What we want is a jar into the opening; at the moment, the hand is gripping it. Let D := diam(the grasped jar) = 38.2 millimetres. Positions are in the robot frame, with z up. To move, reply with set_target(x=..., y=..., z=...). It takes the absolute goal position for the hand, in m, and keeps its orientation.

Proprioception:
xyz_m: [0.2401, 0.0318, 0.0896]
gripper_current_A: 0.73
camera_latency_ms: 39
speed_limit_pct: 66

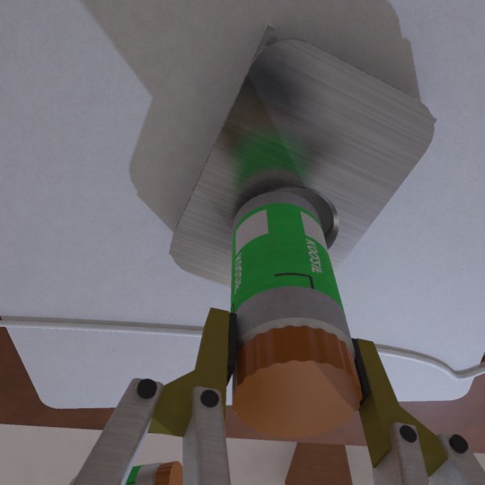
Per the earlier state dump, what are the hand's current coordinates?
[0.2401, 0.0318, 0.0896]
